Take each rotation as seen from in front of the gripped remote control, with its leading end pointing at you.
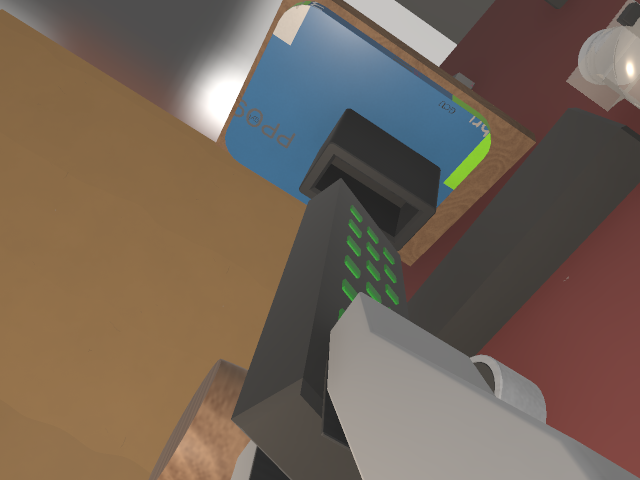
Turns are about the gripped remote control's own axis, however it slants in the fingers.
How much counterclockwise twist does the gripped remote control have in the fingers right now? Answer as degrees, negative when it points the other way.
+20.4
